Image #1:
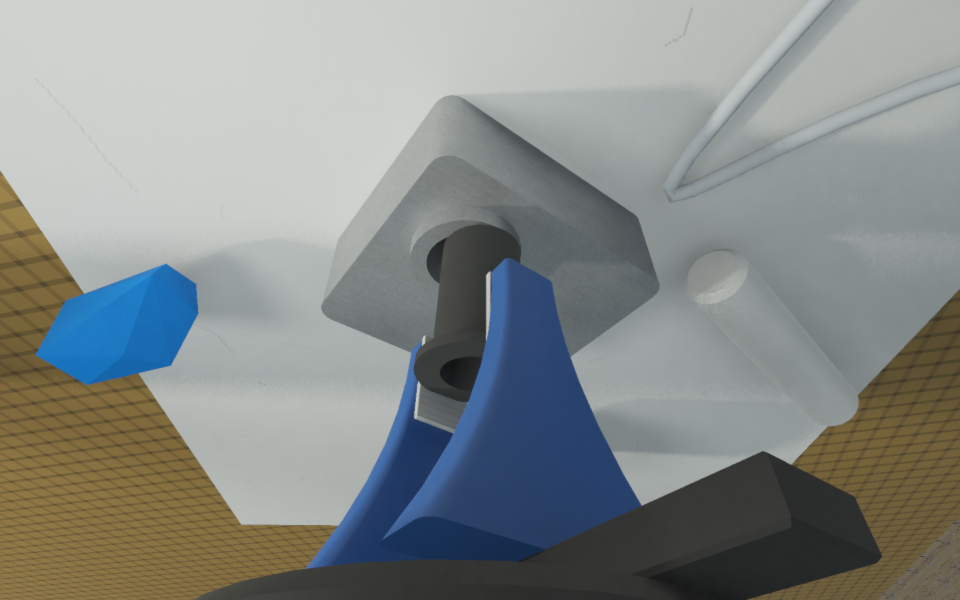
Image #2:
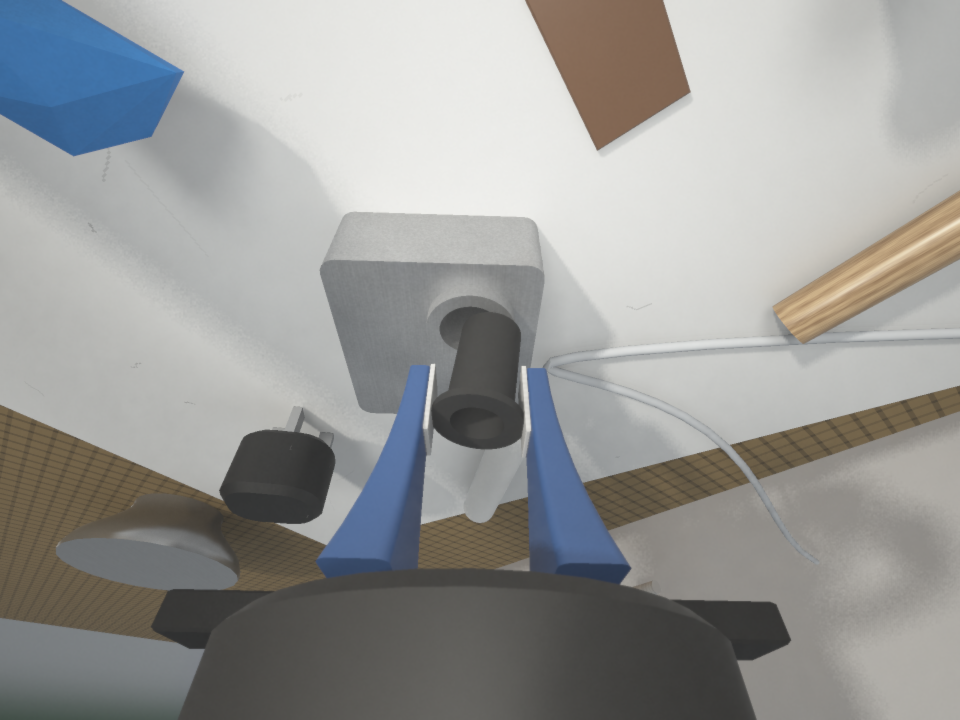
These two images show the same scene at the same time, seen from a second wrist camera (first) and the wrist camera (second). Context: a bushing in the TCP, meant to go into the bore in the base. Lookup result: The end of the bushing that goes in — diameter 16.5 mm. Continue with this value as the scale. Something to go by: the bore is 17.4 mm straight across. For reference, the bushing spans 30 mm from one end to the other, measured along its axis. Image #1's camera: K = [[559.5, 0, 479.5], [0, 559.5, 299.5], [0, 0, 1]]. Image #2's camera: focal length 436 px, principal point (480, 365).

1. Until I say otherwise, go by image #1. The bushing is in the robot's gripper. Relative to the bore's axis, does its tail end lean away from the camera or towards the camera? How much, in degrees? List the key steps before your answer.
If it were straight, the bushing would be seen about 42° from end-on
It's seen about 48° from end-on
Its tail end leans 48 - 42 = 6° away from the camera, so its tip points towards the camera
So: away, 6 deg

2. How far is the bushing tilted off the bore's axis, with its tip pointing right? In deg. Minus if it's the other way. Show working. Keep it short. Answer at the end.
Tip at (482, 252)
20 mm back along its center line: (477, 329)
If it were straight, that would be at (483, 323)
The difference has a component of 5.5 px left
At about 5.26 px/mm, that's 5.5 / 5.26 = 1.0 mm
Its tail end leans asin(1.0 / 20) = 3° that way, so its tip points right
So: 3

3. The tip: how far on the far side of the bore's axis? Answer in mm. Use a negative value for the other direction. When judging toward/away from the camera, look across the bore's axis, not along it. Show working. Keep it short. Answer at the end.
Image #1: tip at (482, 252), bore at (465, 264)
Image #2: tip at (491, 334), bore at (470, 330)
Let g be the gap along the axis, d the offset away from image #1's camera, and s the offset to the right in image #1
s ≈ 3.5 mm
In image #1 it looks -2.6 mm out along the axis: 0.68 g + 0.73 d - 0.02 s = -2.6
In image #2 it looks 5.8 mm across the axis (right is positive): -0.8 d + 0.6 s = 5.8
Solving: g = 1.2 mm, d = -4.6 mm
So: -4.6
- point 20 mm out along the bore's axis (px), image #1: (464, 334)
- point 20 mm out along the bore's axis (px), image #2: (468, 386)
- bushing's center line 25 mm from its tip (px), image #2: (479, 407)
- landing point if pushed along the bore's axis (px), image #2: (491, 331)
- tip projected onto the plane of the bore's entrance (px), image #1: (481, 248)
